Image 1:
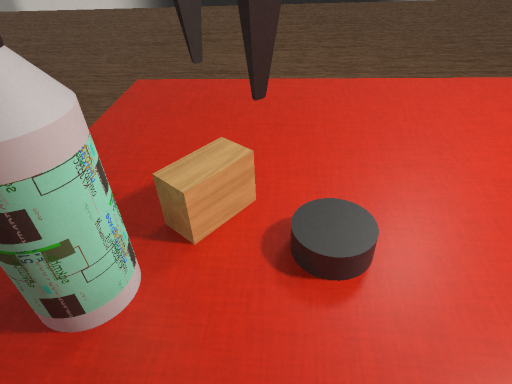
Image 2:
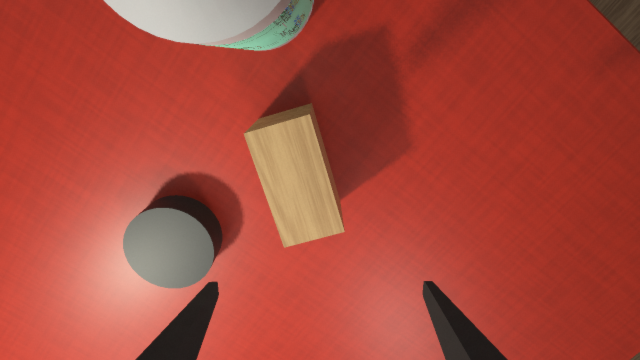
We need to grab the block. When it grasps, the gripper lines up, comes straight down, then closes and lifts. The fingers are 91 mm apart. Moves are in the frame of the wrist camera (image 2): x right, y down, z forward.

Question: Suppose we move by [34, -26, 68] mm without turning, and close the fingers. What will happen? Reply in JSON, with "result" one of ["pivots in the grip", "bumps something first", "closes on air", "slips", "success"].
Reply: {"result": "bumps something first"}
